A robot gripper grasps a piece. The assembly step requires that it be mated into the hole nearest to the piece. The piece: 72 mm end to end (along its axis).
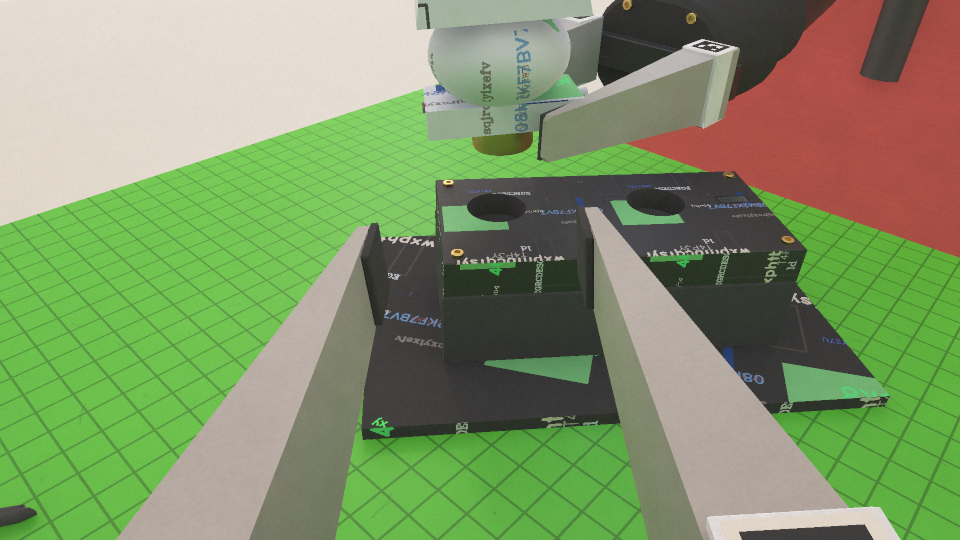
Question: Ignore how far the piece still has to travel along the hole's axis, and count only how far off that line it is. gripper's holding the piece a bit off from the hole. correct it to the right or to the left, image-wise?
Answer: to the left

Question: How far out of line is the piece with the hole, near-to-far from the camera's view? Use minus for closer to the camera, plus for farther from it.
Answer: +2.1 mm

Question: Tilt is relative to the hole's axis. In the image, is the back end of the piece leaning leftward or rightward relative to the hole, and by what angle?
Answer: Leftward, 4°

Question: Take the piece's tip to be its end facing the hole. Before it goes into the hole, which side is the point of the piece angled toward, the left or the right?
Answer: It's angled toward the right.

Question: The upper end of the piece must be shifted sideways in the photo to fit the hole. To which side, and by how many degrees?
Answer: Right, 4°
